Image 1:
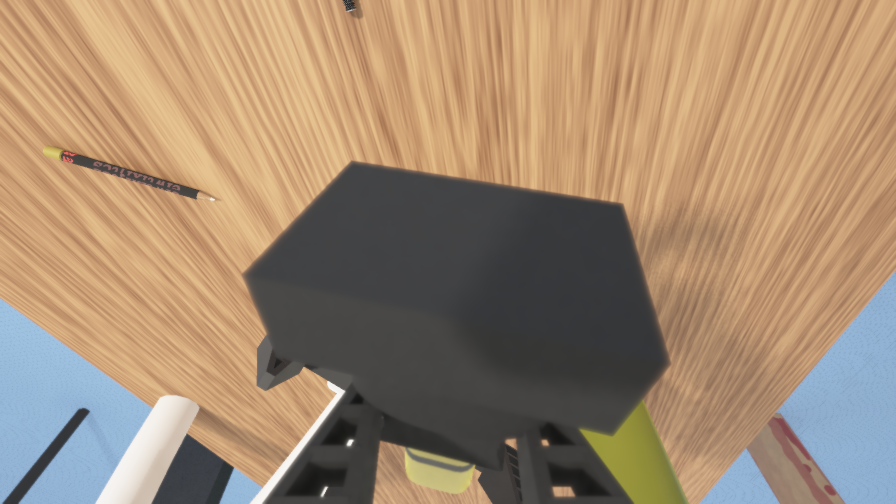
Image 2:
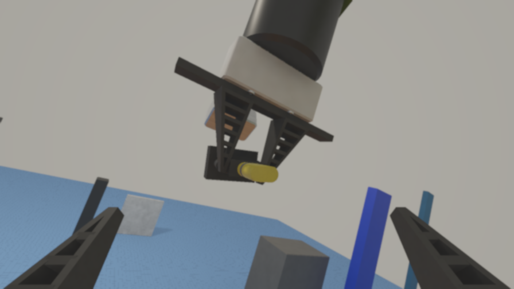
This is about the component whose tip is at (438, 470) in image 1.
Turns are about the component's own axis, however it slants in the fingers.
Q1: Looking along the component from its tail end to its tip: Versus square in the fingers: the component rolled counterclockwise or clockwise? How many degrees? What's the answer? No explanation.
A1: 12 deg clockwise

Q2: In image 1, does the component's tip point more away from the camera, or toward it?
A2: away
